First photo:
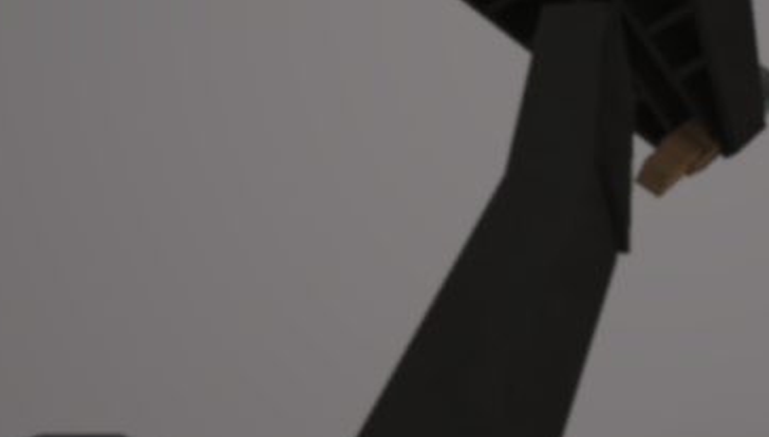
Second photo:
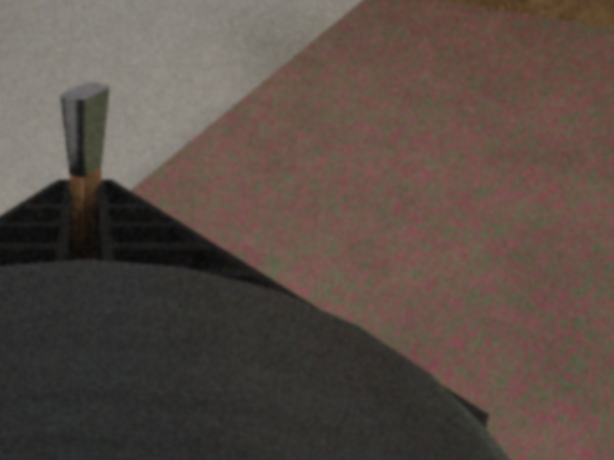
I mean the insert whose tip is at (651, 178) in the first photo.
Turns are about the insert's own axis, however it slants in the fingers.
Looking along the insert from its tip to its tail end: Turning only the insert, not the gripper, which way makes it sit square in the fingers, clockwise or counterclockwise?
Clockwise
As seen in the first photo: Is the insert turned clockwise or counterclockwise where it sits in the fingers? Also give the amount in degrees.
31.6° counterclockwise
